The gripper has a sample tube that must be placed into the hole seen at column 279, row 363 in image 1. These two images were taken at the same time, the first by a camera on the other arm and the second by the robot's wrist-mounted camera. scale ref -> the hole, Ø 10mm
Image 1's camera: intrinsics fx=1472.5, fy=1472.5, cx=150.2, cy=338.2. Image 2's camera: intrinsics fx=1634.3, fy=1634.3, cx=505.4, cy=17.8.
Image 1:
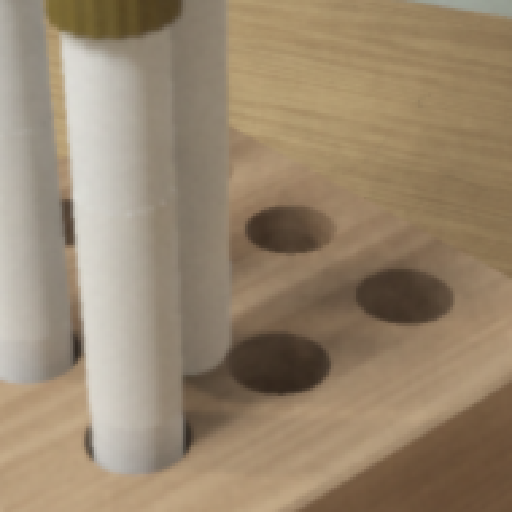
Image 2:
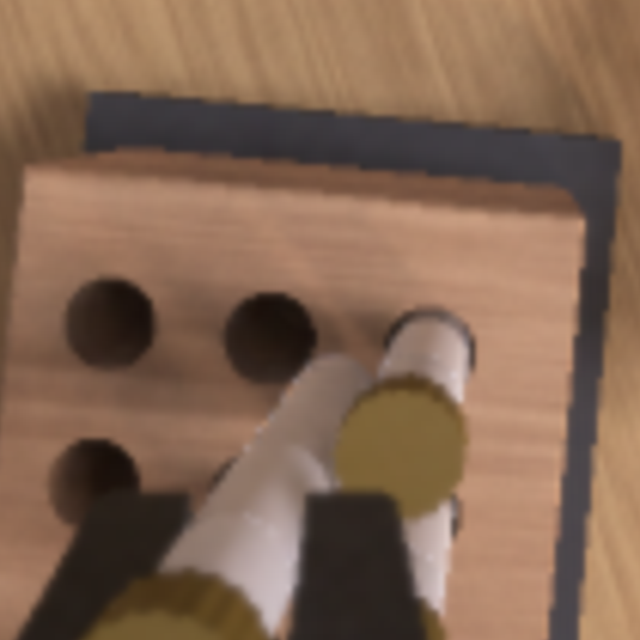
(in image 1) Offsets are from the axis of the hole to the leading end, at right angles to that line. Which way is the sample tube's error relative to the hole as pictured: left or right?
Left
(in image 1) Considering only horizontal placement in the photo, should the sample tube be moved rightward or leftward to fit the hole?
It should be moved rightward.
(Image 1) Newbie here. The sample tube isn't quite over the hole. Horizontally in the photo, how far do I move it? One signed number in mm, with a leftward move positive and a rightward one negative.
-8.7 mm
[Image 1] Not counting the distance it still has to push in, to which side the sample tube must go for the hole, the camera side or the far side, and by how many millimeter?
To the far side, 1.6 mm.
